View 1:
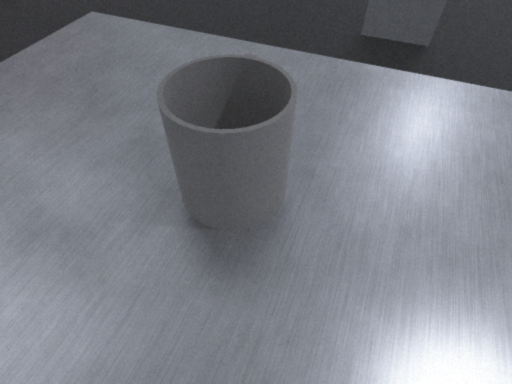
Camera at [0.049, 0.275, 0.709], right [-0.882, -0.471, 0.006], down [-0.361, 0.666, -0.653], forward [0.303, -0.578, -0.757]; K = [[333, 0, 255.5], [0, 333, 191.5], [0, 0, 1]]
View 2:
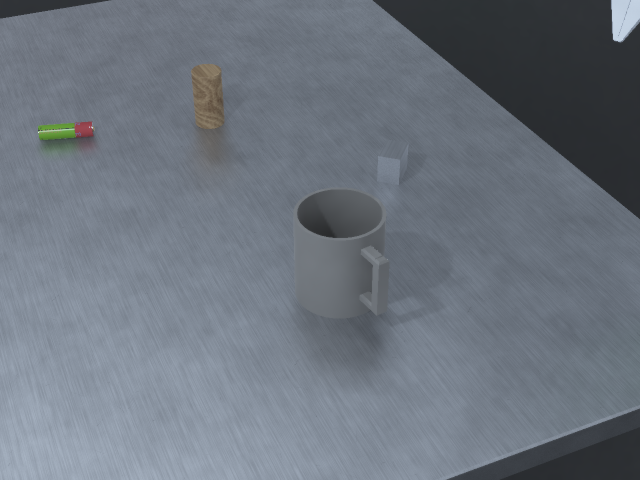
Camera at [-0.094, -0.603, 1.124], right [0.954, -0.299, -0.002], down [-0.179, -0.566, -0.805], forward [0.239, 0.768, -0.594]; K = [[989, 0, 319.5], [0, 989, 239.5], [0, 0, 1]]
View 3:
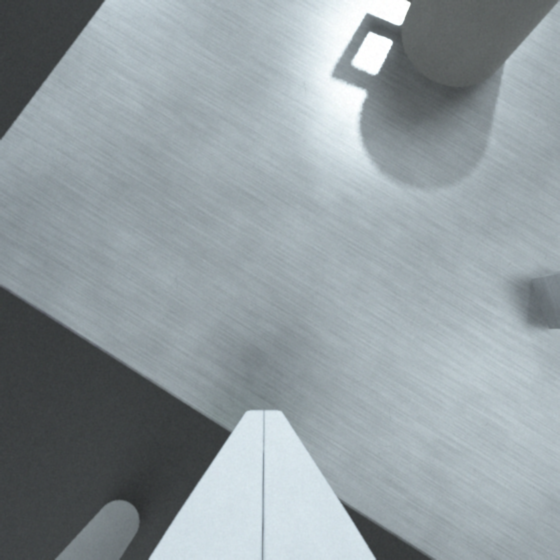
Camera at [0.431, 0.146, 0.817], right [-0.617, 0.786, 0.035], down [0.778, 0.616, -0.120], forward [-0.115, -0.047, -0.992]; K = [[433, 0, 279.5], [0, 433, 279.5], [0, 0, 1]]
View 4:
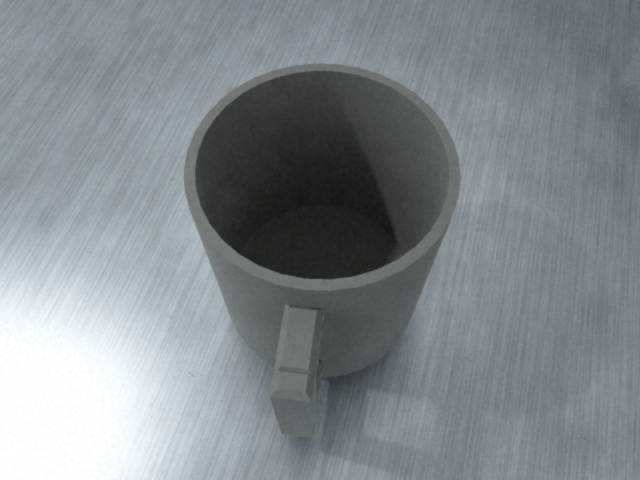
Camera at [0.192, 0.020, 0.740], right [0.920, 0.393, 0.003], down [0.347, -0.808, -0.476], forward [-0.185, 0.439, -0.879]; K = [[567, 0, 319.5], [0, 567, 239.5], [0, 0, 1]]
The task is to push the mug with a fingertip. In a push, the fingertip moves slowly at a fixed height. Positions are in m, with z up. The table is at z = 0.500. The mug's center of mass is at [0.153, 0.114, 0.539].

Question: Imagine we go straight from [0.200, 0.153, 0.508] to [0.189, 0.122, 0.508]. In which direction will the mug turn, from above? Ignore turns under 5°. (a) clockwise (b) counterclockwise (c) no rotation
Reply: a
